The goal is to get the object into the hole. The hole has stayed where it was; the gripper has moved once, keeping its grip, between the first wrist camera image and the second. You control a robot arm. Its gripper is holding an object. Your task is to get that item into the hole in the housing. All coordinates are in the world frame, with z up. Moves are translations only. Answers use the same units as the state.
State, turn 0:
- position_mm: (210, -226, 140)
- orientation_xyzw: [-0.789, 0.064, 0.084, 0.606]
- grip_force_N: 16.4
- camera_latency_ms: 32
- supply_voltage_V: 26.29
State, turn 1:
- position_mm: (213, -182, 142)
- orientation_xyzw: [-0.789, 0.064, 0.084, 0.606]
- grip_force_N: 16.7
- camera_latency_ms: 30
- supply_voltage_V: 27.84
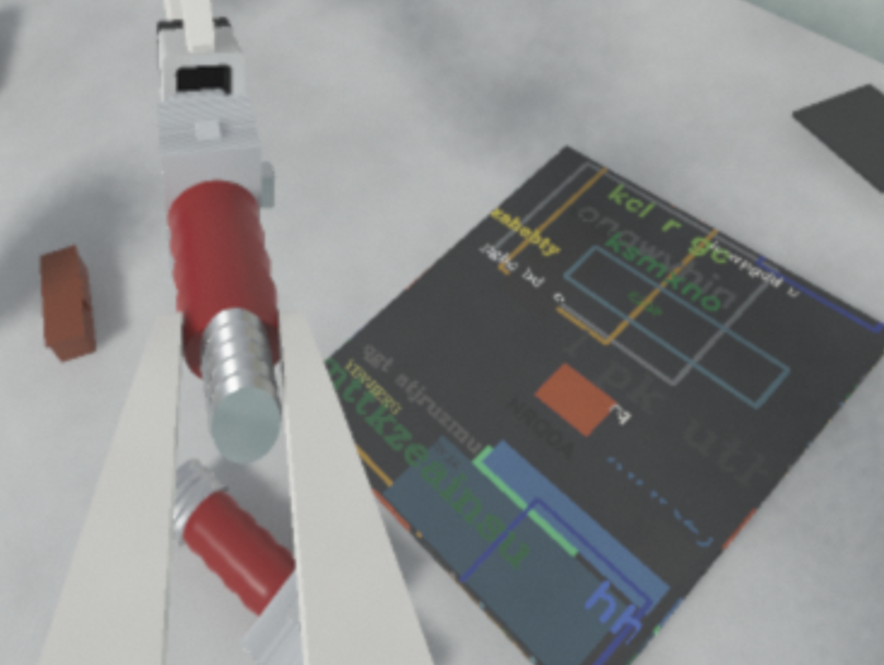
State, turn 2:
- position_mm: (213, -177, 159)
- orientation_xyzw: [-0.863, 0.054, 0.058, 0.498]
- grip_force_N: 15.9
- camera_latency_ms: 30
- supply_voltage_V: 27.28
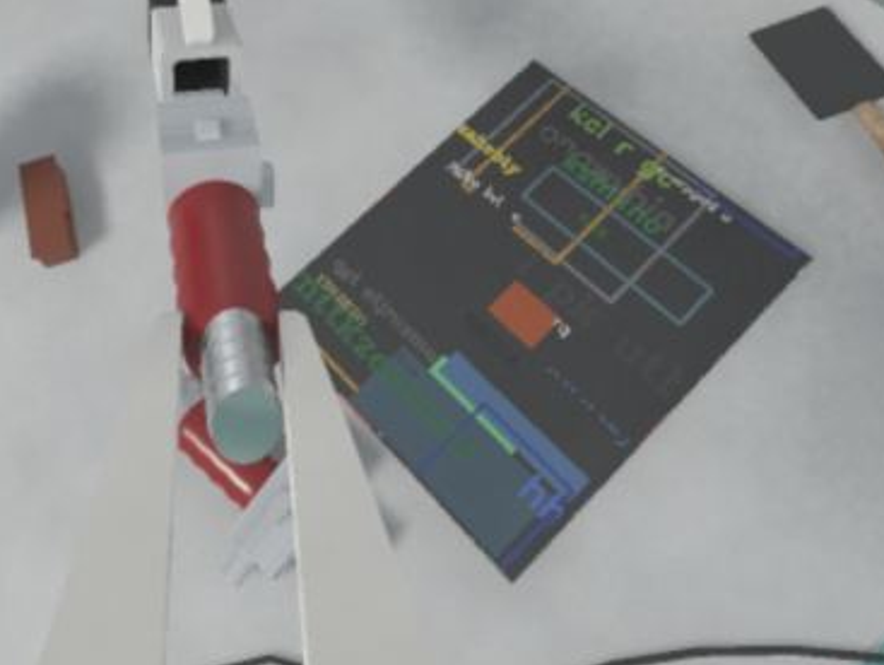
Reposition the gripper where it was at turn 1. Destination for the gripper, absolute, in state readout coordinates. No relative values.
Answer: (213, -182, 142)

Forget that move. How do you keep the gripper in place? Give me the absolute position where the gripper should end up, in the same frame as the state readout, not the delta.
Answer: (213, -177, 159)
